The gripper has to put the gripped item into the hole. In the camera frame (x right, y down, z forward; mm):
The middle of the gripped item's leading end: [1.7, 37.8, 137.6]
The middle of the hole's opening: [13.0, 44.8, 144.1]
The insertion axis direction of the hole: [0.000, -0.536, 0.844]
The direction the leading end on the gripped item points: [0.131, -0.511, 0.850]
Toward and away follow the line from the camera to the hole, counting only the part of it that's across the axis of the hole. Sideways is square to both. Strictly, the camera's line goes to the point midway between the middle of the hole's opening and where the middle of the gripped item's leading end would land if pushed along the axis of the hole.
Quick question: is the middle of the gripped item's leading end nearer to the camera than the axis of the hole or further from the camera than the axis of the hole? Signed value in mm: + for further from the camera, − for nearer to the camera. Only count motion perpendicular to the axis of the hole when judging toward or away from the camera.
-10.1
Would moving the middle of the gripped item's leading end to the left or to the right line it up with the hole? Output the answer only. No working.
right
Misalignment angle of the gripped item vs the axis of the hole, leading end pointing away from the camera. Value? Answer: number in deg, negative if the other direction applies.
+2
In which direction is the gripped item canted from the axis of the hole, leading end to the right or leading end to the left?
right
